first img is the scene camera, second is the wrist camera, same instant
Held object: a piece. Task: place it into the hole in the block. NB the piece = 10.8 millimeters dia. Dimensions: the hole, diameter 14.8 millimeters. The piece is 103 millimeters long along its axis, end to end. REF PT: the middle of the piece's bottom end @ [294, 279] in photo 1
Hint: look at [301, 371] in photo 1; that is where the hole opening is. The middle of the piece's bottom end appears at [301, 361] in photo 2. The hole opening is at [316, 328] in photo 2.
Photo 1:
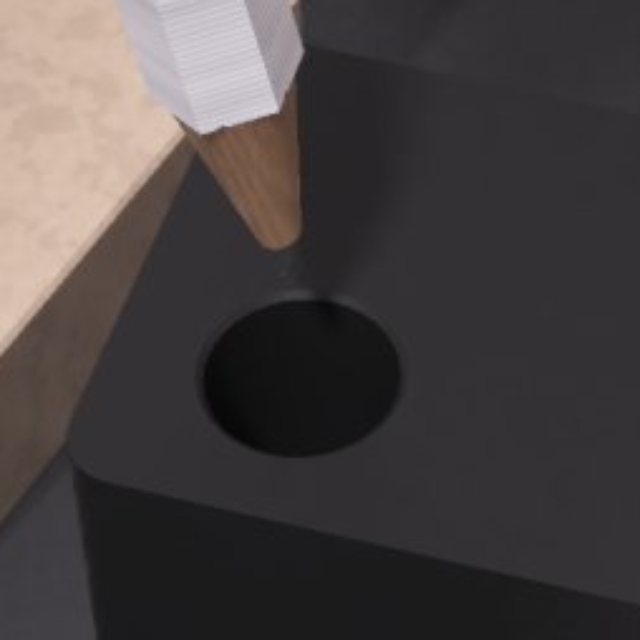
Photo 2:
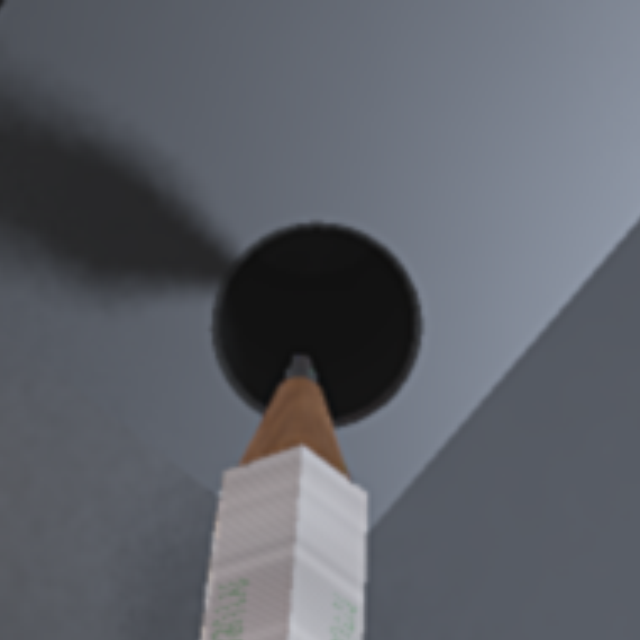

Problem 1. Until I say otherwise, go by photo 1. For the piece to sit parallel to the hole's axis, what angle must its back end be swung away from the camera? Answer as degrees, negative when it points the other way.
0
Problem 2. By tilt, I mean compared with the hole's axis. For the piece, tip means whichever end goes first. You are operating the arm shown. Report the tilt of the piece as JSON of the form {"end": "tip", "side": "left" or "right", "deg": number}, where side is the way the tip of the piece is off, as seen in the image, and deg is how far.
{"end": "tip", "side": "right", "deg": 9}
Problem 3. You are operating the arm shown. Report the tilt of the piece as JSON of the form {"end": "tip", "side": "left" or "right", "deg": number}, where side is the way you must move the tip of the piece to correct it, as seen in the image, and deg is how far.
{"end": "tip", "side": "left", "deg": 9}
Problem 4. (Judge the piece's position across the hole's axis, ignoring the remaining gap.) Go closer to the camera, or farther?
Closer.
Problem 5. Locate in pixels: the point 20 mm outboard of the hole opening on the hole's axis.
[290, 197]
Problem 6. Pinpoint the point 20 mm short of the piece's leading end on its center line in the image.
[236, 101]
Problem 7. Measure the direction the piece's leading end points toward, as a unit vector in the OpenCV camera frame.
[0.11, 0.68, 0.73]
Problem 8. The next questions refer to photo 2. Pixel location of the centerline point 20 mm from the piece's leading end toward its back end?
[291, 497]
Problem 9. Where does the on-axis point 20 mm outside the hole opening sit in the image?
[320, 412]
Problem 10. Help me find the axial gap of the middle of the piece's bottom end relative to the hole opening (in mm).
9
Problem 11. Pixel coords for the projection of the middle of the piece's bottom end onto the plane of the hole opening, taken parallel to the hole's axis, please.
[300, 324]
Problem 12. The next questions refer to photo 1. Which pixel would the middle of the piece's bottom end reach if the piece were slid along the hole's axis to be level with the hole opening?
[300, 358]
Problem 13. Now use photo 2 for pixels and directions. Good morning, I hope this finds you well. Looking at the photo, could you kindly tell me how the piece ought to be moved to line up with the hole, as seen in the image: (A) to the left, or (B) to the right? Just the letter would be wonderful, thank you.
B
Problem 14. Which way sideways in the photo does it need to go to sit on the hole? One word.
right
